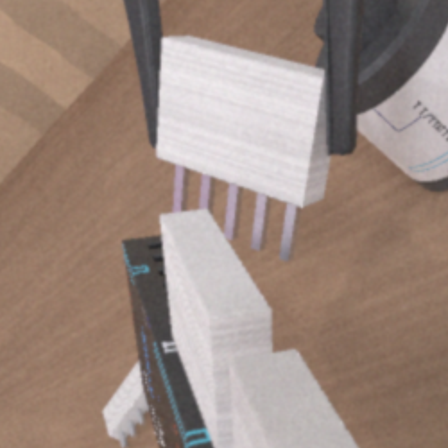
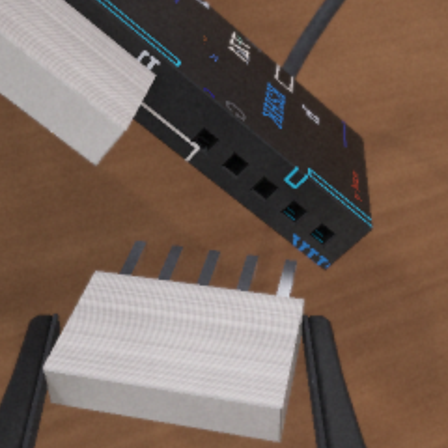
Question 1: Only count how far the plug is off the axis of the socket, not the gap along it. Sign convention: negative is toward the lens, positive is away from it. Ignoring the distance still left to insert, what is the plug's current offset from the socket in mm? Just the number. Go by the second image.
14
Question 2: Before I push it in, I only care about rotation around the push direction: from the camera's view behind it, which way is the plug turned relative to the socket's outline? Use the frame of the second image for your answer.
Counterclockwise
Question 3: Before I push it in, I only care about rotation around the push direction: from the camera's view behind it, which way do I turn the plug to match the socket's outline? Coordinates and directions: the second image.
Clockwise
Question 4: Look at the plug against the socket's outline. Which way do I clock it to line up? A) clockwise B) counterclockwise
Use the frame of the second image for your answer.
A
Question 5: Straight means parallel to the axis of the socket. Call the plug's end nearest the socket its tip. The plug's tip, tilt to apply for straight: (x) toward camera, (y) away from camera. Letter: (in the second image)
y
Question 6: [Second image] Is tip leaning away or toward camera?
toward
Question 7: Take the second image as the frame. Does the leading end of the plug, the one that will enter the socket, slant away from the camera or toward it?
toward
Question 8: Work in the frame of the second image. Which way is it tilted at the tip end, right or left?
right
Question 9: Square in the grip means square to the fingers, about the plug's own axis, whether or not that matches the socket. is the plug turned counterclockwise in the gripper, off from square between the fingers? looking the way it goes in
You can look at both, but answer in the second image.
yes
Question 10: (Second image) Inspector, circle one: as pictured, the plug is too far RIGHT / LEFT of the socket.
Left
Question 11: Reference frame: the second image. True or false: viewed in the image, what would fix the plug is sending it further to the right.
True
